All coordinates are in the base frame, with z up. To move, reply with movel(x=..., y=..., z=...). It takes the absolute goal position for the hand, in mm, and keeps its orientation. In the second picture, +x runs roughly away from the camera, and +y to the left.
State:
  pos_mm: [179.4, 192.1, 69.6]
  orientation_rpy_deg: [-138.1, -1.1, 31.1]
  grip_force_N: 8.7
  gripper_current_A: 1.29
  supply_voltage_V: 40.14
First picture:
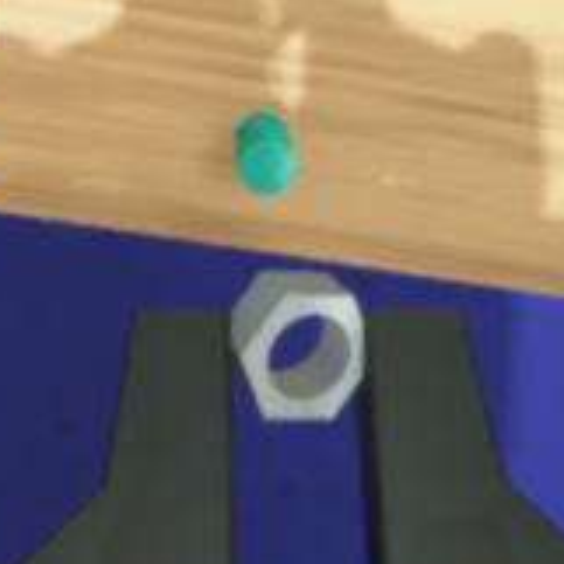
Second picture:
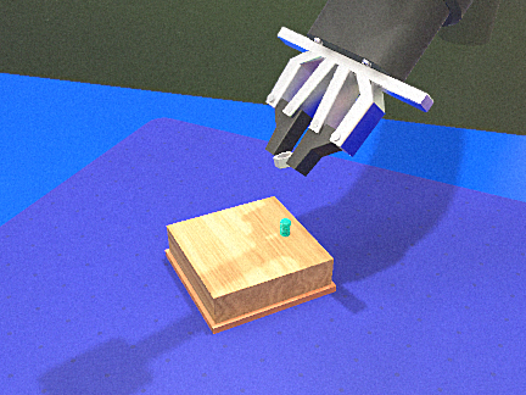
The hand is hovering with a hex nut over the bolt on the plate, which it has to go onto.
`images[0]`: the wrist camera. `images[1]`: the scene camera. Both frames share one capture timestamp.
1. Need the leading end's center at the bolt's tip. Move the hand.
movel(x=181.9, y=190.8, z=32.7)
